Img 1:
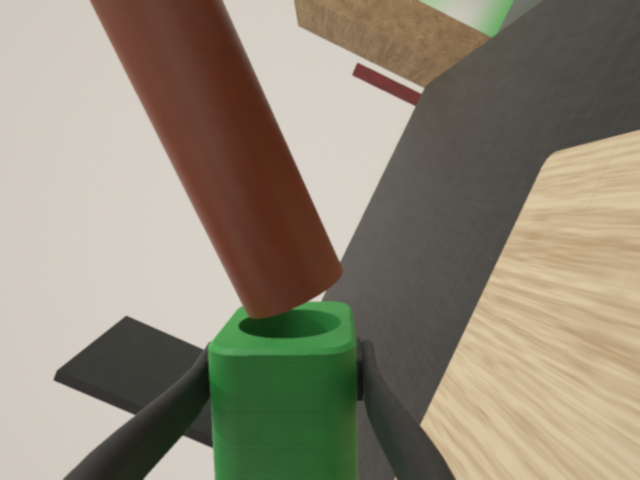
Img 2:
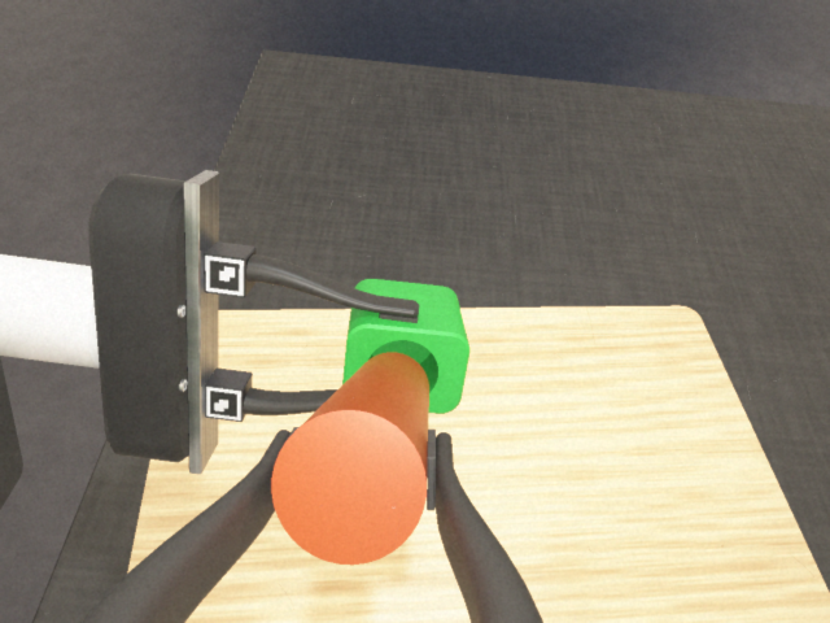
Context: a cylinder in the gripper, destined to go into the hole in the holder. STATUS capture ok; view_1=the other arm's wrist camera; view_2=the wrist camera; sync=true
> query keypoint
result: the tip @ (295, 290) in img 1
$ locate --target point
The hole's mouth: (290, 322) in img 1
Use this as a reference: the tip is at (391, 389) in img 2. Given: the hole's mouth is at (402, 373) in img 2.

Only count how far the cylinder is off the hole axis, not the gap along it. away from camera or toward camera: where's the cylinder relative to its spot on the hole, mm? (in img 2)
away from camera, 2 mm
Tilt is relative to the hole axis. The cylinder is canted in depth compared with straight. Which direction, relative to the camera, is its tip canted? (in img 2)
Away from the camera
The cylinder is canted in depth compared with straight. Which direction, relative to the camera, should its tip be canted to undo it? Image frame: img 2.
Toward the camera
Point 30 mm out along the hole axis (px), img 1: (287, 222)
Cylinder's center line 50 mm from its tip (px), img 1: (217, 126)
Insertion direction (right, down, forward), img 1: [0.02, 0.99, 0.11]
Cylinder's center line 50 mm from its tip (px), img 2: (381, 412)
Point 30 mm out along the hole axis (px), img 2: (403, 413)
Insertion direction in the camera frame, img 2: [-0.04, -0.41, 0.91]
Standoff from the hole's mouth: 11 mm
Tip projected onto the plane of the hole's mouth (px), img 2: (391, 376)
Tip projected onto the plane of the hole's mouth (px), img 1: (296, 326)
